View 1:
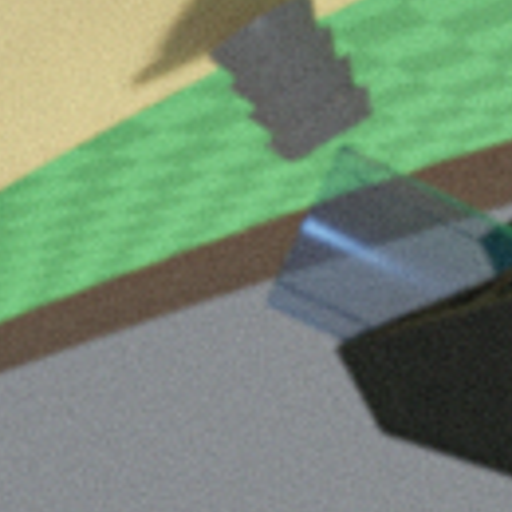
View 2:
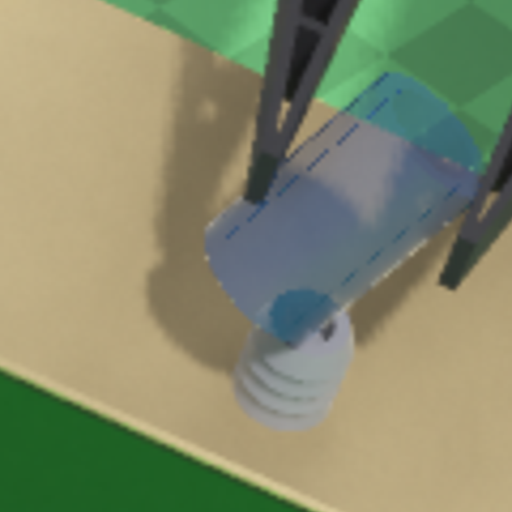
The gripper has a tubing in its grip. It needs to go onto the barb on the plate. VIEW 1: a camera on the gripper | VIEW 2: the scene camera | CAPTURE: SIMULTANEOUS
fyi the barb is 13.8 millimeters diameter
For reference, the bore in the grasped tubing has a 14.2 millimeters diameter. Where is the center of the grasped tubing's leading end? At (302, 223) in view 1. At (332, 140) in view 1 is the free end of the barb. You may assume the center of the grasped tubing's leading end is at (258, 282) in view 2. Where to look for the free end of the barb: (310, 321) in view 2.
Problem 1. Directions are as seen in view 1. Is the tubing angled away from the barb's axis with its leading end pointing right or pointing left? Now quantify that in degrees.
33 degrees left
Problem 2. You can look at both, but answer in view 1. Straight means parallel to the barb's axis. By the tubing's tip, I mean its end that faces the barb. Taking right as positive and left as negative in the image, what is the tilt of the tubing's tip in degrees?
-33°
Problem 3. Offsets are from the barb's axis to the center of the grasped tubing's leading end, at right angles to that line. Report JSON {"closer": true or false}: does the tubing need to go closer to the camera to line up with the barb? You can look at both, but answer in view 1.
{"closer": false}
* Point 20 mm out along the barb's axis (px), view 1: (425, 293)
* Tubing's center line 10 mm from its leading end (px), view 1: (385, 263)
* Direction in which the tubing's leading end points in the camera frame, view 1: [-0.90, -0.42, -0.07]
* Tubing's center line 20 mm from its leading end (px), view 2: (368, 189)
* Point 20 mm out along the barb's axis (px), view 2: (348, 228)
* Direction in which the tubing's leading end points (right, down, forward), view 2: [-0.71, 0.57, 0.42]
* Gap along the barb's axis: 6 mm
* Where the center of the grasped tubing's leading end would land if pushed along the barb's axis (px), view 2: (248, 309)
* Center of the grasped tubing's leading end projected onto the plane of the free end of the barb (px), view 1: (273, 176)
